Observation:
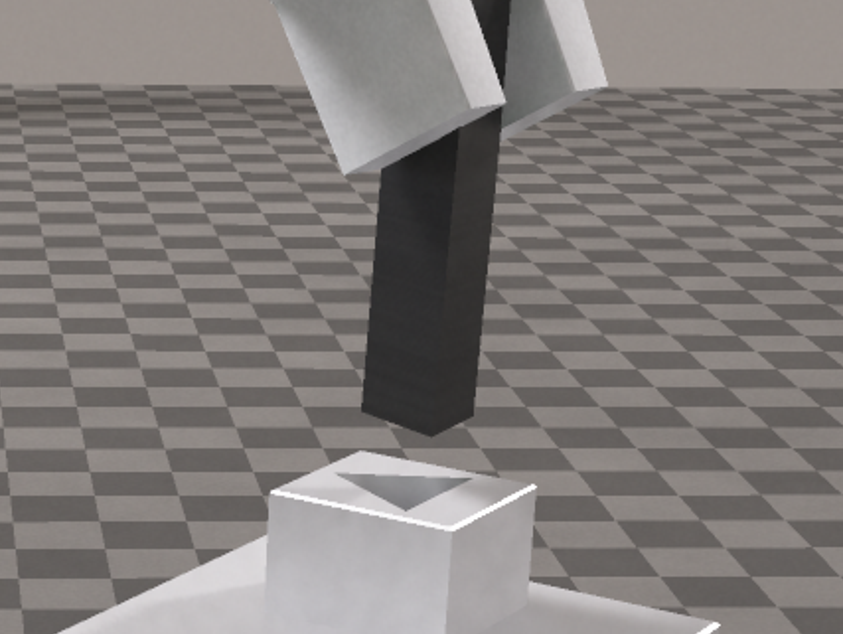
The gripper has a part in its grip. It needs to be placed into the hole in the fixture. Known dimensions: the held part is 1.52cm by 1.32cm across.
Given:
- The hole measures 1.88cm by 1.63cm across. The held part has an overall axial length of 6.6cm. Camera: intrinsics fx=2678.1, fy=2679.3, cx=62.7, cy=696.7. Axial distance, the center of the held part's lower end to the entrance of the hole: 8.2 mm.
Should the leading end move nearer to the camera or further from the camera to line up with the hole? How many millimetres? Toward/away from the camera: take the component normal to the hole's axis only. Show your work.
Leading end at (421, 421), hole at (403, 487)
Gap along the axis ≈ 8.2 mm
Pushed straight in, it lands at (417, 480)
Its miss has a component of 7.4 px further from the camera
Scale that way ≈ 2.15 px/mm
Offset = 7.4 / 2.15 = 3.4 mm
So: nearer, 3.4 mm
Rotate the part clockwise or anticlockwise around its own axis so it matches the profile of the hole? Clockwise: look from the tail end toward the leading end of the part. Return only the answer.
clockwise
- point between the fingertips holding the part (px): (476, 130)
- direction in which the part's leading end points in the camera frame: [-0.04, 0.94, 0.33]
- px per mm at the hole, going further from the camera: 2.2
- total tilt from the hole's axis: 3°
